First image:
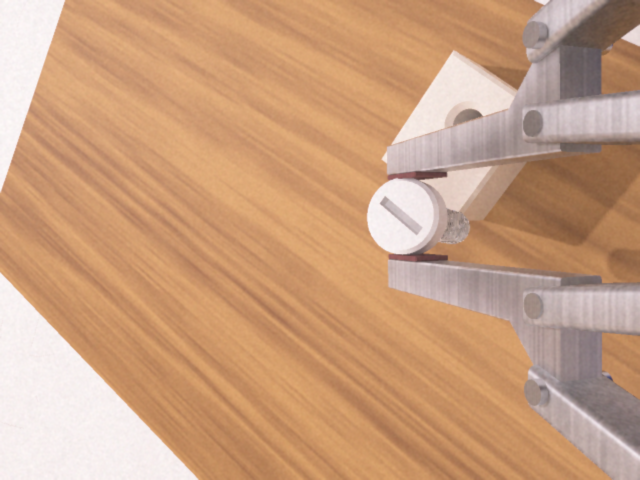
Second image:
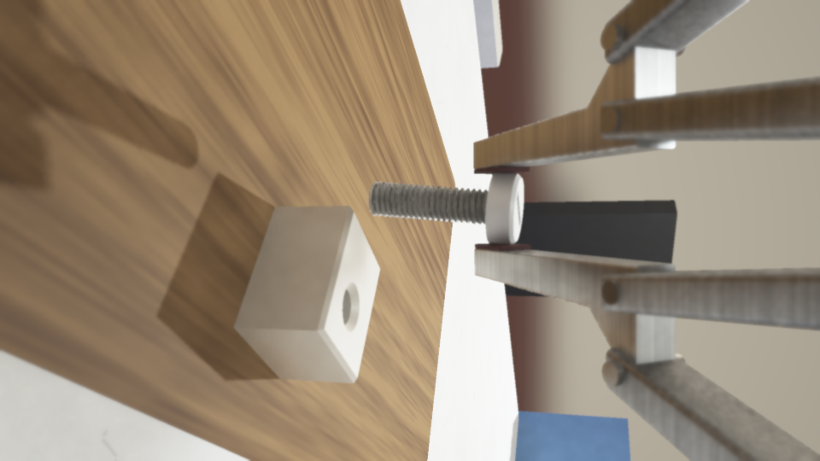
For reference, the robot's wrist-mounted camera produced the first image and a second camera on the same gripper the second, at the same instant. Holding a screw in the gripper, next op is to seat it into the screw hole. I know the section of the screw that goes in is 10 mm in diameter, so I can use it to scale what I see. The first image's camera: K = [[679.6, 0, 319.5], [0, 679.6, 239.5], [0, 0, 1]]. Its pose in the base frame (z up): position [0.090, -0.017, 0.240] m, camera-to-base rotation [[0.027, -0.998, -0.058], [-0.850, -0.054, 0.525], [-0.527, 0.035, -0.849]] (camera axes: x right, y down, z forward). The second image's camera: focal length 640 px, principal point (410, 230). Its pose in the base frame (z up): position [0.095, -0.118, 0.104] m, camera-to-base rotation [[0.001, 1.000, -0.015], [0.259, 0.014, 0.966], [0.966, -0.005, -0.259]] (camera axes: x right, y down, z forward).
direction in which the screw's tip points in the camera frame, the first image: [0.49, 0.06, 0.87]
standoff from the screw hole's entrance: 7.0 mm
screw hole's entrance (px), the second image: (351, 307)
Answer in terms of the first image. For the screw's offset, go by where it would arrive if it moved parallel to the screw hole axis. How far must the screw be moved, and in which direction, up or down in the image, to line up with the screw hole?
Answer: 30.9 mm up
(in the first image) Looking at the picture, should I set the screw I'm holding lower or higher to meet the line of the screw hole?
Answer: higher
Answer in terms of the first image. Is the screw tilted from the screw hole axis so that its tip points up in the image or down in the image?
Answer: down
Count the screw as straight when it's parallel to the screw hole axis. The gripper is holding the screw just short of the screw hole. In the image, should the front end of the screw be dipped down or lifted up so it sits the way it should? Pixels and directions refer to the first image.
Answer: up
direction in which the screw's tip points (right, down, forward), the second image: [-0.95, -0.09, 0.29]
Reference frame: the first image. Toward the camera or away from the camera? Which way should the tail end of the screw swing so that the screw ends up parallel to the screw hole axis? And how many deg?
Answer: away, 1°
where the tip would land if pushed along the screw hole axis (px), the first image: (462, 227)
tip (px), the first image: (454, 227)
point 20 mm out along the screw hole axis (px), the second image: (418, 309)
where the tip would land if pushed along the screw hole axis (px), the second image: (351, 198)
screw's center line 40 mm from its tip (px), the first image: (402, 215)
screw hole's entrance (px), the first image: (466, 124)
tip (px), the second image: (374, 198)
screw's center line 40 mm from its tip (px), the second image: (514, 209)
